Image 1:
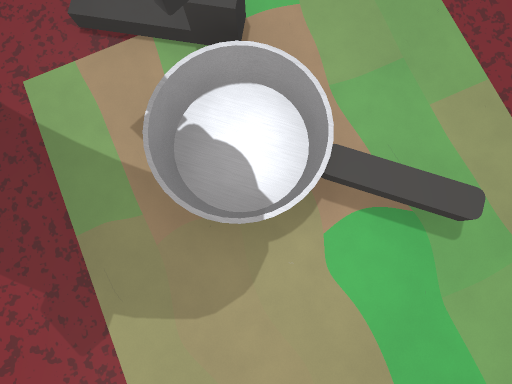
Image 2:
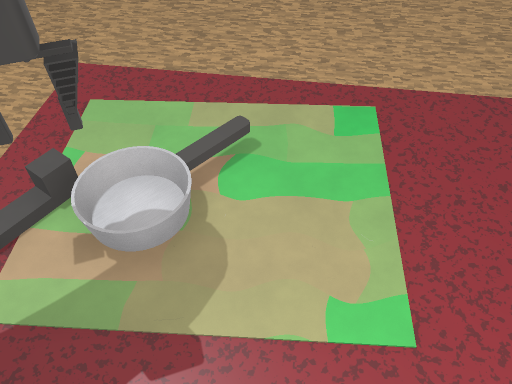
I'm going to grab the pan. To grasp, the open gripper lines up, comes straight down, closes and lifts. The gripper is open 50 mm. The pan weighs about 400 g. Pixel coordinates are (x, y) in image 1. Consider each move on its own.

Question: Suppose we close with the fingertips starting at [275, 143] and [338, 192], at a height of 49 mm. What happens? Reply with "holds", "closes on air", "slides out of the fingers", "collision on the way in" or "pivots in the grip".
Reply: closes on air

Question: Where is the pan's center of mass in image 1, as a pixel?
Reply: [251, 143]

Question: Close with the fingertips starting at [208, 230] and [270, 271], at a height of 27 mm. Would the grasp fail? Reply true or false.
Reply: true
